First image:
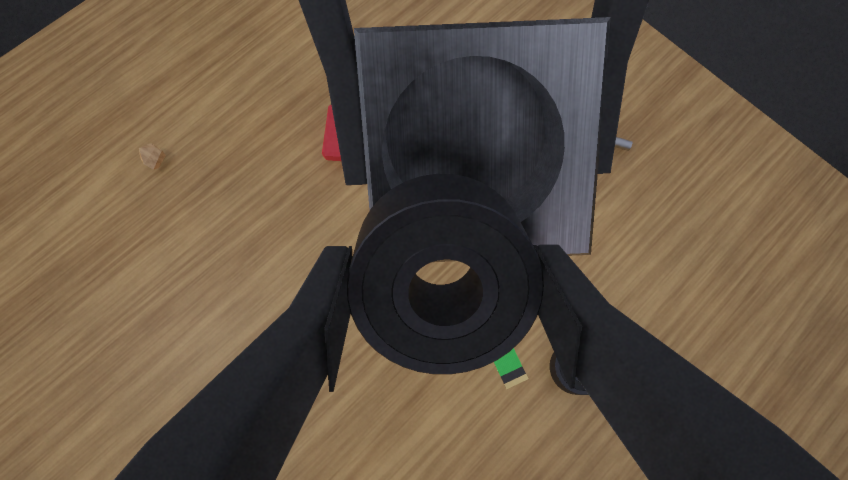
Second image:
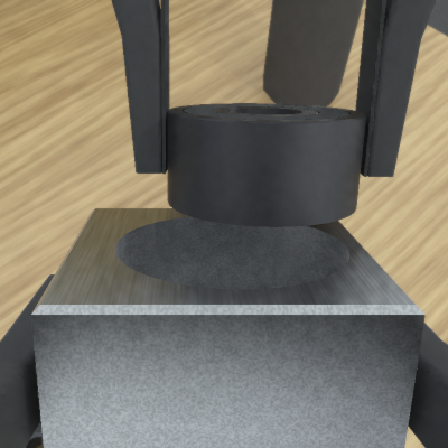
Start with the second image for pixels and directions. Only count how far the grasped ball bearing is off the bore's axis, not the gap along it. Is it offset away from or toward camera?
Away

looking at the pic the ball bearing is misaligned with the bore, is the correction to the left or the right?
to the left
